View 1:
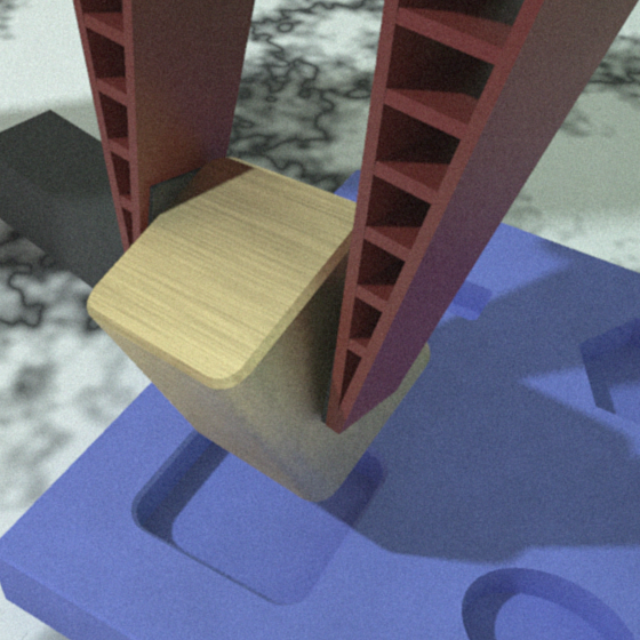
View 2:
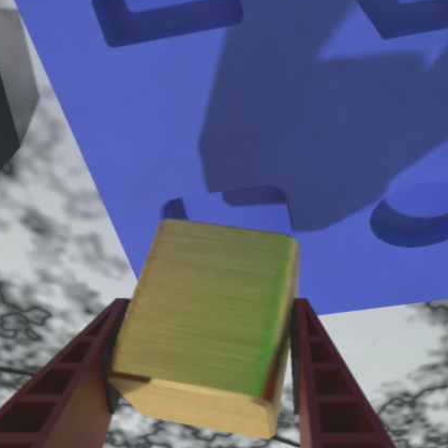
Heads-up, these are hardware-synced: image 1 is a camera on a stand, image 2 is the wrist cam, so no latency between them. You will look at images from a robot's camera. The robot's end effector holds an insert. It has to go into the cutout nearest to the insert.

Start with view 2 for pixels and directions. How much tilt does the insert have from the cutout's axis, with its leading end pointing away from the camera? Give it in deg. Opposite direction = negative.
-22.1
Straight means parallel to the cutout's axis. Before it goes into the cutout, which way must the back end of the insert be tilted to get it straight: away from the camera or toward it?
The back end must be tilted 22.1° toward the camera.
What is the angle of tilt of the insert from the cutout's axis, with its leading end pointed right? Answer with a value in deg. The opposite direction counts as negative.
8.2
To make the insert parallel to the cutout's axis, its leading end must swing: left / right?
left
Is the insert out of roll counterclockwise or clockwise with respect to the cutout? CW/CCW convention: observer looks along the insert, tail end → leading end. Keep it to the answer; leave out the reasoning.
clockwise
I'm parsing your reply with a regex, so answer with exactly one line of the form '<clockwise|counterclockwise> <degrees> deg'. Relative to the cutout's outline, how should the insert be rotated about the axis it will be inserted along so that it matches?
counterclockwise 10.2 deg
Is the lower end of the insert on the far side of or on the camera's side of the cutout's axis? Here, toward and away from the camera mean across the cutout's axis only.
camera's side
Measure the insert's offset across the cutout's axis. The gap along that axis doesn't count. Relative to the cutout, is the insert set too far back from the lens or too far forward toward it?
Too far forward toward the lens, 12 mm.
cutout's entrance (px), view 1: [262, 487]
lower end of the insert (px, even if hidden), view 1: [309, 388]
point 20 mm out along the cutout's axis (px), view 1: [262, 429]
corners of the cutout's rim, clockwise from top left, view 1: [236, 386], [393, 461], [295, 611], [123, 515]
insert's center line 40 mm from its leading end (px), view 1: [232, 275]
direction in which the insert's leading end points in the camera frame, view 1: [0.32, 0.58, 0.75]
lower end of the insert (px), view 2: [234, 260]
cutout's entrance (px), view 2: [233, 243]
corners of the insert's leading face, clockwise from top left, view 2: [161, 216], [296, 235], [295, 297], [184, 280]
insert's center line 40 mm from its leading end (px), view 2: [200, 390]
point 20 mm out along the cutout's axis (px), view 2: [229, 280]
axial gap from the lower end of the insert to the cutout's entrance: 24 mm
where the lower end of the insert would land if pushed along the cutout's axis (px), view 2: [238, 215]
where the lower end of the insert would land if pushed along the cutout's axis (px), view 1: [306, 459]
